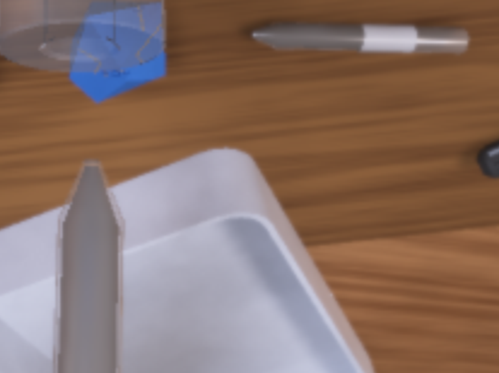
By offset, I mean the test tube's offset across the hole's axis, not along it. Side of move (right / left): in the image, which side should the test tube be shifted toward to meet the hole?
Left
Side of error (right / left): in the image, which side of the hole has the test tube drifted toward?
Right
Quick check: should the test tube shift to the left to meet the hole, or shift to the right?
It should shift to the left.
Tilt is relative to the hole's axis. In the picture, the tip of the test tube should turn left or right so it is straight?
left
